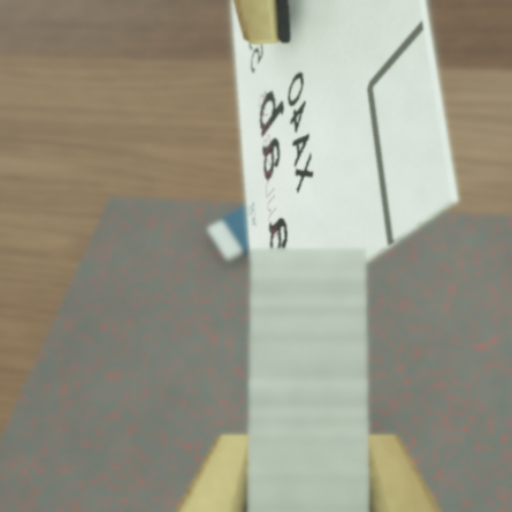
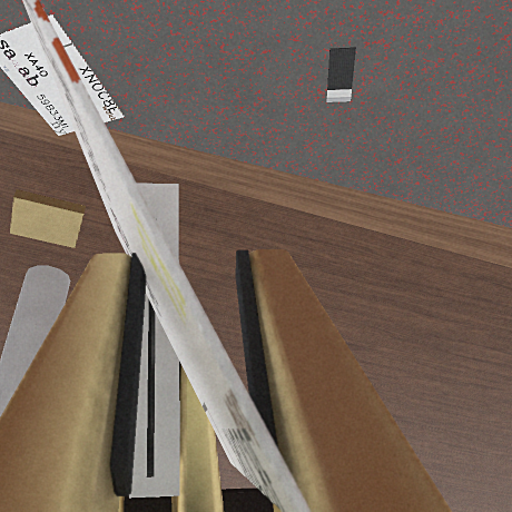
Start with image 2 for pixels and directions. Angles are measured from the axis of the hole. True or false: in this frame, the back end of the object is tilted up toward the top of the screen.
True

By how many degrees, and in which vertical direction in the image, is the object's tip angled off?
6° down

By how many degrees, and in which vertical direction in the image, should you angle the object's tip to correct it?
6° up

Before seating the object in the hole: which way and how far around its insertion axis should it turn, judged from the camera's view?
clockwise 27°

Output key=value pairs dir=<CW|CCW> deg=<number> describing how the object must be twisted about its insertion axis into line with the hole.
dir=CW deg=27

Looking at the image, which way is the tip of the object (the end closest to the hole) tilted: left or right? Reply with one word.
right

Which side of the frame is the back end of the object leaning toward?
Left

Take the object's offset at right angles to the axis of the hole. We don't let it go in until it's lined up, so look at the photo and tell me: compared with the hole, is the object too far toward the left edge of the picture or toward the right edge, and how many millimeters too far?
Toward the right edge, 4 mm

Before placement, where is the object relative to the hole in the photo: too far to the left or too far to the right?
It's too far to the right.

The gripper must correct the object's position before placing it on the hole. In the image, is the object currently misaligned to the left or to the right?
To the right

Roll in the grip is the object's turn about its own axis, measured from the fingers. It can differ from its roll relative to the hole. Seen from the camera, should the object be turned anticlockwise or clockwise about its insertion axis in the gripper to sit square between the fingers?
Clockwise

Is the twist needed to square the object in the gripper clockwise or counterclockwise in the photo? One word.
clockwise
